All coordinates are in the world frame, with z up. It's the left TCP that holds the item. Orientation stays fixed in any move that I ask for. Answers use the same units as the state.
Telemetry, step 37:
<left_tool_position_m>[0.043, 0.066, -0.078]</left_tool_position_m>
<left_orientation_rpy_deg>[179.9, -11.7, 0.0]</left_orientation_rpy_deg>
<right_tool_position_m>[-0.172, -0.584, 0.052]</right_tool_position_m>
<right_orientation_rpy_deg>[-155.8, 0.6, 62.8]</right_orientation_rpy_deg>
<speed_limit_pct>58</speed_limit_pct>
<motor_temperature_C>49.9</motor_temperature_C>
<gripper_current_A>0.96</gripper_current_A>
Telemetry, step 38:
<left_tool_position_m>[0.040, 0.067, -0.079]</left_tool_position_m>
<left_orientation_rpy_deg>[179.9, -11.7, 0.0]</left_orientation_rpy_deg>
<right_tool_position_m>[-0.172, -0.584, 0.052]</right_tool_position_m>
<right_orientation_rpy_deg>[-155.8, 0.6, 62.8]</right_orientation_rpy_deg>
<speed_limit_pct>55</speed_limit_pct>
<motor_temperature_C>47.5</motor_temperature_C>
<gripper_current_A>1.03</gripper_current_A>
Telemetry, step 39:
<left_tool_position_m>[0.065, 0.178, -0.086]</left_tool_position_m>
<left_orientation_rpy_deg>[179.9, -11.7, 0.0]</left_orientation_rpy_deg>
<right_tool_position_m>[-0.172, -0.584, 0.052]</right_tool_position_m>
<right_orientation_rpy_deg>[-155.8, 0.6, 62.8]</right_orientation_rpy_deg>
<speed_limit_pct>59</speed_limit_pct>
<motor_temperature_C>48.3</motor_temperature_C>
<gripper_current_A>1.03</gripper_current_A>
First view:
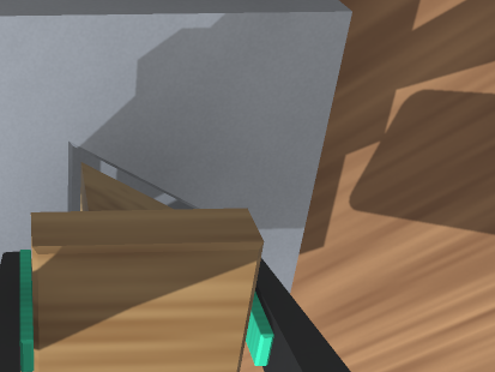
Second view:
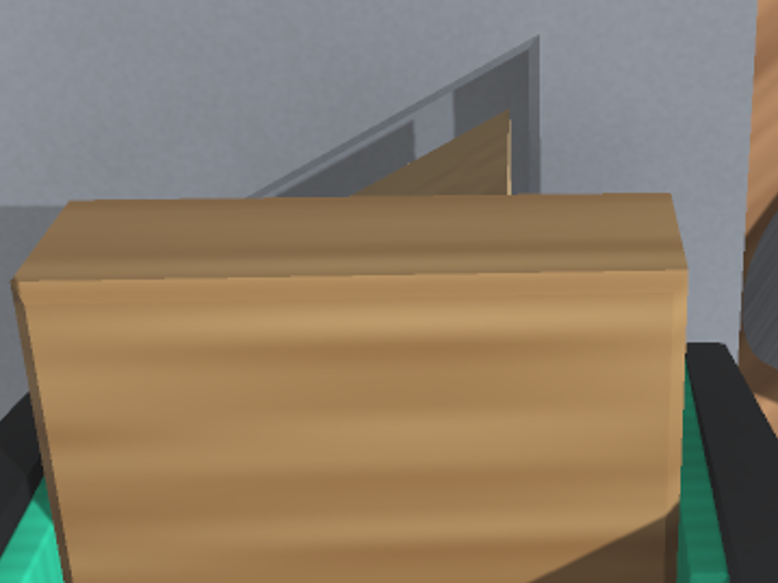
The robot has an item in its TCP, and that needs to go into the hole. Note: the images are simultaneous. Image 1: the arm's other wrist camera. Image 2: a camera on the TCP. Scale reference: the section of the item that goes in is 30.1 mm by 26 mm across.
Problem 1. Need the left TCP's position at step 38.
[0.040, 0.067, -0.079]
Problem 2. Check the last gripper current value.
1.03 A
